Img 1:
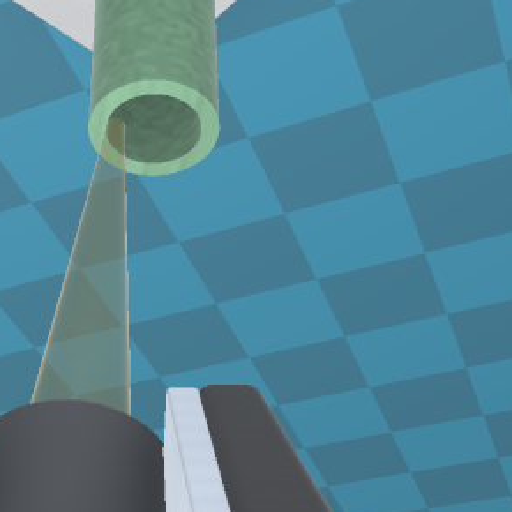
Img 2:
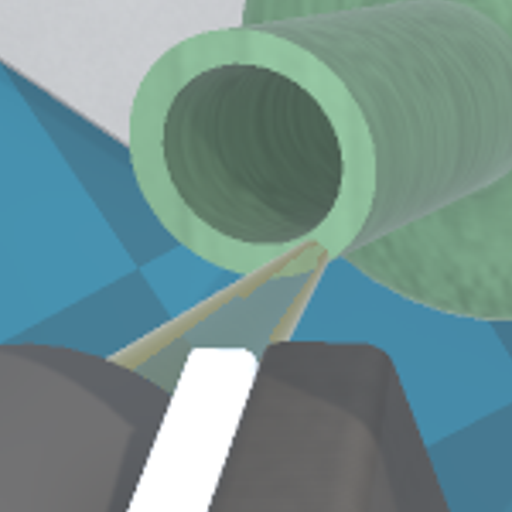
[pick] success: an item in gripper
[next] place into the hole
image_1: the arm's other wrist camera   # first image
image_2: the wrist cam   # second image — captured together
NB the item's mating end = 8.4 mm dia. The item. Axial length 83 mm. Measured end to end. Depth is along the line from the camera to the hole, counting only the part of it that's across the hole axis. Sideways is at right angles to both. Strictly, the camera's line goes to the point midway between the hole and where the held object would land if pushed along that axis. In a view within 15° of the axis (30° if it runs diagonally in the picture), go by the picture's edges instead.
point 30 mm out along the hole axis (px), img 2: (16, 229)
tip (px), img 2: (313, 255)
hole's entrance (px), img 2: (253, 155)

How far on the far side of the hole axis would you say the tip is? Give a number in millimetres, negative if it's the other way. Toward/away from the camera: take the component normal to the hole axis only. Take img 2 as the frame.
-2.1

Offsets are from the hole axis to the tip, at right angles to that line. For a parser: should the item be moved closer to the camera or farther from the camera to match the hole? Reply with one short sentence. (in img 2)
It should be moved farther from the camera.
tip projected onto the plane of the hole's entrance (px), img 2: (337, 243)

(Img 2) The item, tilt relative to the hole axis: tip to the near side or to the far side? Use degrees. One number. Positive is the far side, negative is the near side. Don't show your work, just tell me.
+1

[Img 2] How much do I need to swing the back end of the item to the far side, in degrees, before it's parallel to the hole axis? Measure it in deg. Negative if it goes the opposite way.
+1
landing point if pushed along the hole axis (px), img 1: (116, 93)
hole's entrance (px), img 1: (153, 129)
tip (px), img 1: (115, 124)

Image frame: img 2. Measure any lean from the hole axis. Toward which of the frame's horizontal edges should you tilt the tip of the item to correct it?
Toward the bottom edge
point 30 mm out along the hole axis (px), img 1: (151, 373)
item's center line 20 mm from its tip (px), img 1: (97, 269)
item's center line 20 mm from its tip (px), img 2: (209, 365)
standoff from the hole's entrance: 4.5 mm

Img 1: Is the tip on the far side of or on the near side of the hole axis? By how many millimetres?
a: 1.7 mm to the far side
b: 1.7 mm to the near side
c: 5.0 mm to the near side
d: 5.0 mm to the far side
c

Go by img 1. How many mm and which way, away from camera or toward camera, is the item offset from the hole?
5.0 mm toward the camera.

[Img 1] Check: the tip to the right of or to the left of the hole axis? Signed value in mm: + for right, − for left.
-3.8

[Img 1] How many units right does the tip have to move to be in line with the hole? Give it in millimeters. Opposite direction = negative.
+3.8
